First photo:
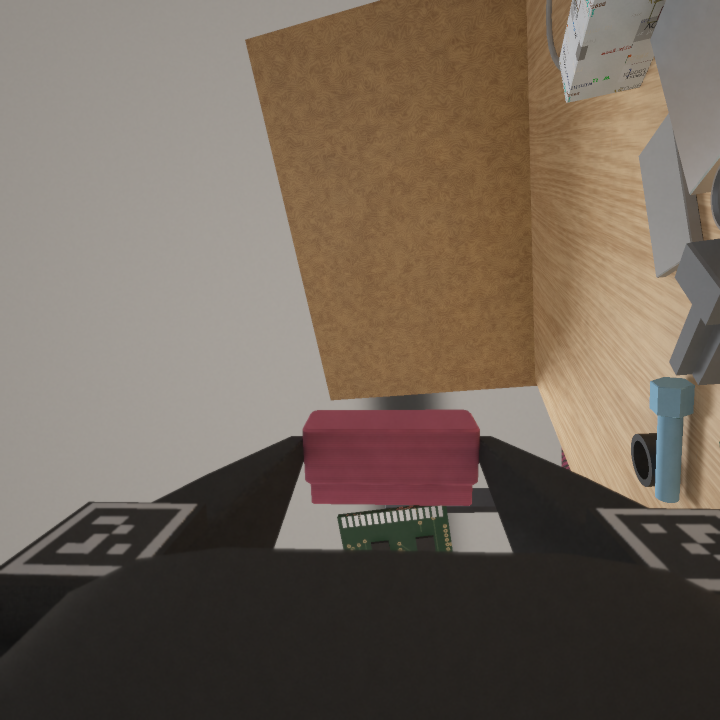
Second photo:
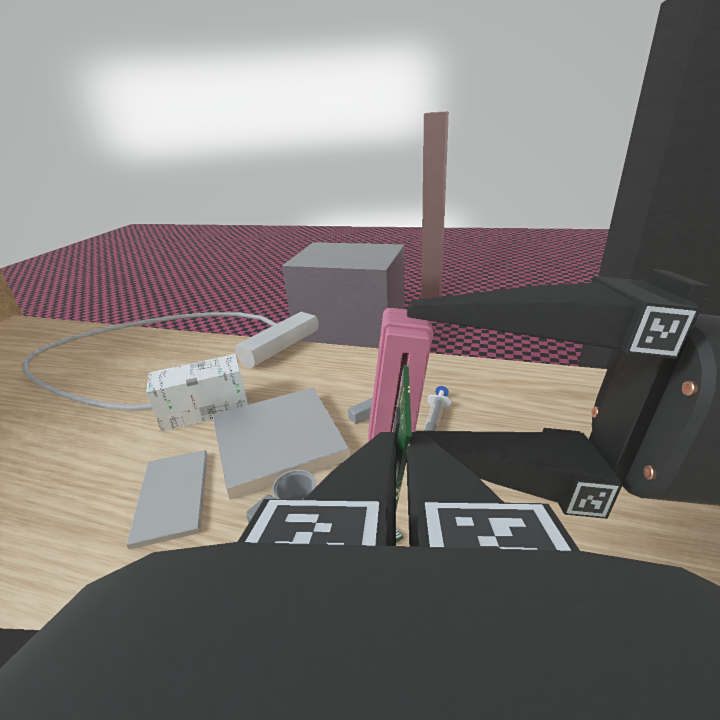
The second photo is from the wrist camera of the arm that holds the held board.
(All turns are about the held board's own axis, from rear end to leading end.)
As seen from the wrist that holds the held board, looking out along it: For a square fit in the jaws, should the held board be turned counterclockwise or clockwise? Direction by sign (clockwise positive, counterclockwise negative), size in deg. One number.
-9

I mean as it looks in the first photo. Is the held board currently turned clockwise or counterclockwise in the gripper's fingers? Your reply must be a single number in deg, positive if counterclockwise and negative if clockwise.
9

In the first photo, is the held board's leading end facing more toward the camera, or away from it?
Toward
